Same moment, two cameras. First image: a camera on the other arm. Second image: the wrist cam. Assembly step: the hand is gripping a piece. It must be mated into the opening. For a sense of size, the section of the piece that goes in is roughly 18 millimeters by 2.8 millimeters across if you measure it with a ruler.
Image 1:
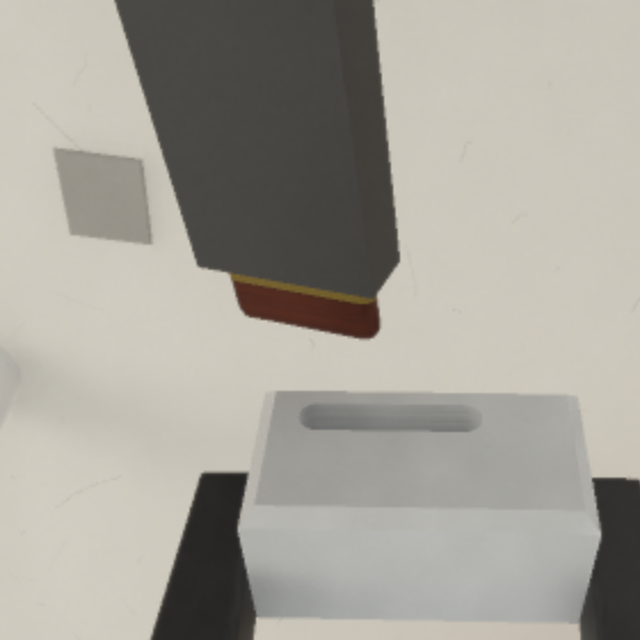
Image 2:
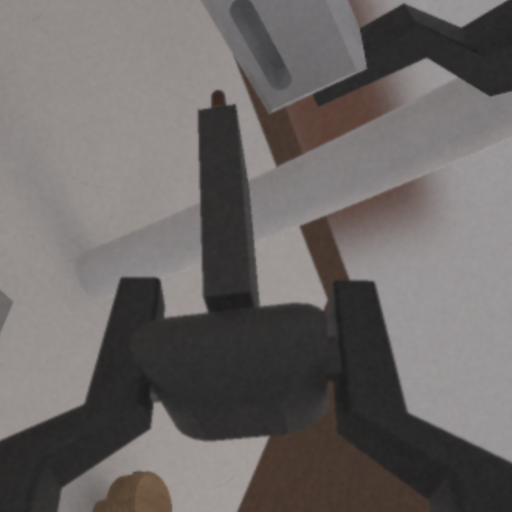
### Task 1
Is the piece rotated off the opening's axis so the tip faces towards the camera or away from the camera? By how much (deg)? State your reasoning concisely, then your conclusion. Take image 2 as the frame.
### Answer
If it were straight, the piece would be seen about 37° from end-on
It's seen about 40° from end-on
Its rear end leans 40 - 37 = 3° away from the camera, so its tip points towards the camera
So: 3° towards
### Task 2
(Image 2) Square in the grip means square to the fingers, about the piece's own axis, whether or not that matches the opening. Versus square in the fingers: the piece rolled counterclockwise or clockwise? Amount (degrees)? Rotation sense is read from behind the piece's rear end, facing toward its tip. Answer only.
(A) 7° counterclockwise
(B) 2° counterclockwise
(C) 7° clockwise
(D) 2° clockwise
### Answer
A
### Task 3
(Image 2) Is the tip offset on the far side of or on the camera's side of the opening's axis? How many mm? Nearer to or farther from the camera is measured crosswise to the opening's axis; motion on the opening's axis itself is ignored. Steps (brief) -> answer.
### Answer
Image 2: tip at [223, 125], opening at [262, 47]
Image 1: tip at [309, 321], opening at [391, 417]
Let g be the gap along the axis, d the offset away from image 2's camera, and s the offset to the right in image 2
s ≈ -6.9 mm
In image 2 it looks 14.1 mm out along the axis: 0.51 g + 0.86 d + 0.05 s = 14.1
In image 1 it looks 11.0 mm out along the axis: 0.76 g + 0.35 d - 0.54 s = 11.0
Solving: g = 2.5 mm, d = 15.3 mm
So: 15.3 mm to the far side
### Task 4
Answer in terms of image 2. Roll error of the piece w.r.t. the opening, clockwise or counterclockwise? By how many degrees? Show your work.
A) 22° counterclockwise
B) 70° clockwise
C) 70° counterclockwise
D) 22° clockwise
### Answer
Across its tip, its midline runs from [217, 126] to [230, 124]
Matched to the opening, that would run from [218, 128] to [229, 122]
So it's rolled about 22° clockwise
So: D
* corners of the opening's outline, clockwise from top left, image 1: [302, 402], [481, 405], [482, 432], [298, 429]
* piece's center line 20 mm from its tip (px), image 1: [273, 148]
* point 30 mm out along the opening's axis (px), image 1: [386, 126]
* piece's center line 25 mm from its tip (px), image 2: [229, 220]
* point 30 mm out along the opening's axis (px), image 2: [262, 156]
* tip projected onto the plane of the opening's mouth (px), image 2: [224, 118]
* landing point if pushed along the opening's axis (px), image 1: [311, 339]
